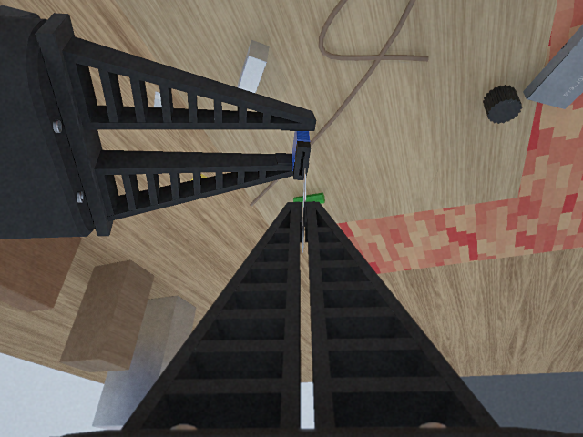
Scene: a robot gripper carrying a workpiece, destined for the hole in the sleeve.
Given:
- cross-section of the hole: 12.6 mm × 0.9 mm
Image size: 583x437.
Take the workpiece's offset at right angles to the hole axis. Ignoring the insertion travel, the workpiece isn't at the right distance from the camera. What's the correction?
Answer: Move it farther from the camera.
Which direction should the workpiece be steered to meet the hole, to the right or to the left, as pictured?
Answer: It should be steered to the left.
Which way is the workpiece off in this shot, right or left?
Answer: It's off to the right.
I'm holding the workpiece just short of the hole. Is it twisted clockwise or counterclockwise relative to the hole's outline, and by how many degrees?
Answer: Counterclockwise, 8 degrees.
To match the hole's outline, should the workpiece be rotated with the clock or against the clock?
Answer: with
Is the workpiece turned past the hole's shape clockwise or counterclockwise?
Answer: counterclockwise
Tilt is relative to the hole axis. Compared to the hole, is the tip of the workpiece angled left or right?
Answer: Right.
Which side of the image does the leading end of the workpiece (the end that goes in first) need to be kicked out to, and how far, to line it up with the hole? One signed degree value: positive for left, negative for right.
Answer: 4°
